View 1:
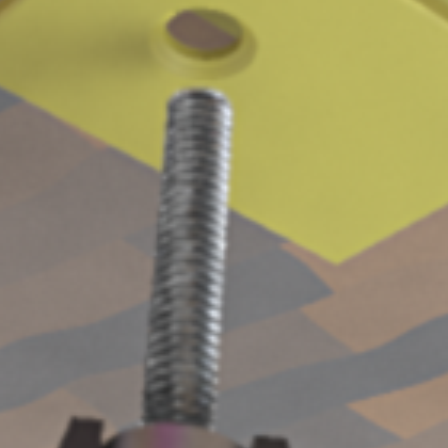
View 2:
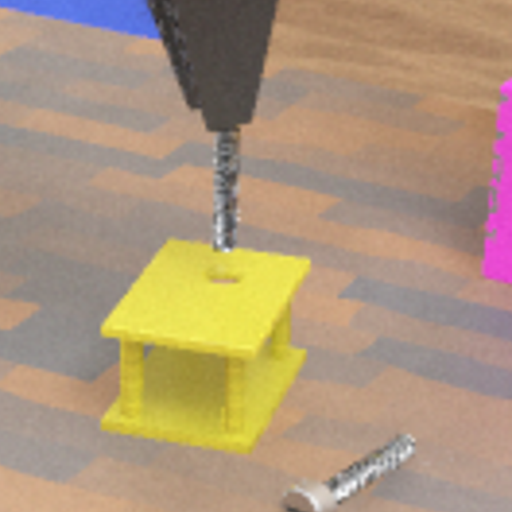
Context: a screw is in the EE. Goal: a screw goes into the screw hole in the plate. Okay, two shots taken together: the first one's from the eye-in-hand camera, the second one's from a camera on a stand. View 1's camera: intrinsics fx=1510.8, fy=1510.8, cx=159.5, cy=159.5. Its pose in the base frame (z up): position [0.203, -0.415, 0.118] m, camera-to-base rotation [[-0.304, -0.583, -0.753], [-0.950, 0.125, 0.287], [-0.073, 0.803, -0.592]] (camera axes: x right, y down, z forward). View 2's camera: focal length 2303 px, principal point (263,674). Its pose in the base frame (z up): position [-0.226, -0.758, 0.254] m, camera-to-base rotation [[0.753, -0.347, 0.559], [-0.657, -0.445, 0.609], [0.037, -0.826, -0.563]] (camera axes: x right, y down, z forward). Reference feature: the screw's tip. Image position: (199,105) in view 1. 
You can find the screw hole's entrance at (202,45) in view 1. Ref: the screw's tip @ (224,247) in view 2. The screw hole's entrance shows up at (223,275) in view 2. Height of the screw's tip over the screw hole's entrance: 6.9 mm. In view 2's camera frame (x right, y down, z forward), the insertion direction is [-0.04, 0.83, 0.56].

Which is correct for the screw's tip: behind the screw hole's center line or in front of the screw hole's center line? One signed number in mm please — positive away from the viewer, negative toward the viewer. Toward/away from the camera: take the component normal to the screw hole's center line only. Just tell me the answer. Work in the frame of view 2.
-0.2

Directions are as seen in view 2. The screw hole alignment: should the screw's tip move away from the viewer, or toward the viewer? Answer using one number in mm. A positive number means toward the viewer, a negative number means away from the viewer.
-0.2

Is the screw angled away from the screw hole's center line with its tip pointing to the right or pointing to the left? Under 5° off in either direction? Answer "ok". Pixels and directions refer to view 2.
ok
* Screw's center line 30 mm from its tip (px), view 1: (178,406)
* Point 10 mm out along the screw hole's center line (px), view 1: (196,130)
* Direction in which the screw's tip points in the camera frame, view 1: [0.07, -0.81, 0.59]
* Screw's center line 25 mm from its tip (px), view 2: (226,145)
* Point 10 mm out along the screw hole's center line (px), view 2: (225,235)
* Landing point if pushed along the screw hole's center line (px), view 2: (223,275)
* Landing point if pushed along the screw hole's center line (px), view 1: (204,46)
